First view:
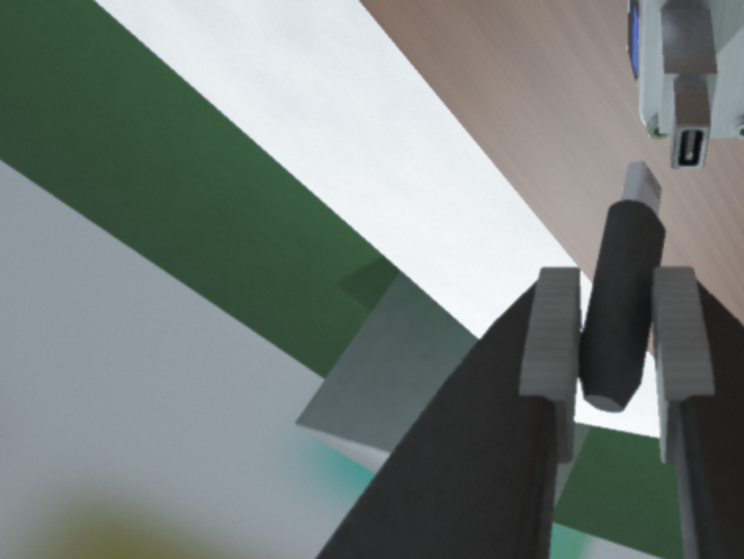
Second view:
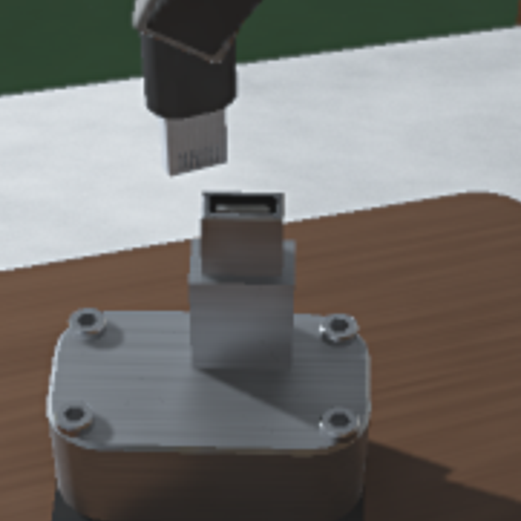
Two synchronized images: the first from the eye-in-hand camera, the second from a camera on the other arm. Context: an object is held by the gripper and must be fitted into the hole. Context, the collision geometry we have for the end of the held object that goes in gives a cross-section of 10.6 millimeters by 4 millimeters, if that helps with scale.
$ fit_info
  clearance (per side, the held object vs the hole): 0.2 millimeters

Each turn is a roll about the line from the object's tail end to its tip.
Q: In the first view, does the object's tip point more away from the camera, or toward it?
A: Away
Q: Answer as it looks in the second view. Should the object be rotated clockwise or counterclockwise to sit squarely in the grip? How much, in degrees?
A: 26° clockwise
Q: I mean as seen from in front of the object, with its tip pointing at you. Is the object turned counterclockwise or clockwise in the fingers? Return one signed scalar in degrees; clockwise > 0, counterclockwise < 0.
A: 26
